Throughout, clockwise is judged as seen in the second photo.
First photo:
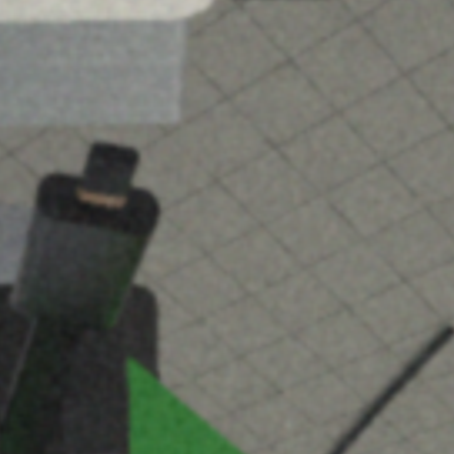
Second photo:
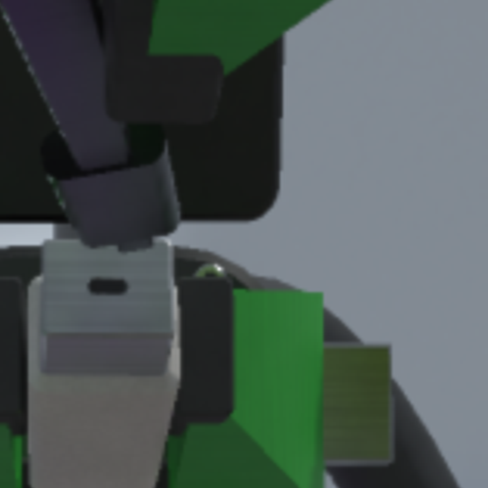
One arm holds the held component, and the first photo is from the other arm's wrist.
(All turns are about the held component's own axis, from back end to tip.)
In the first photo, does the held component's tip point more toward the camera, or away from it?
toward
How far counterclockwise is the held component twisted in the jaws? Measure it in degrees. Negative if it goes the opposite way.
8.0
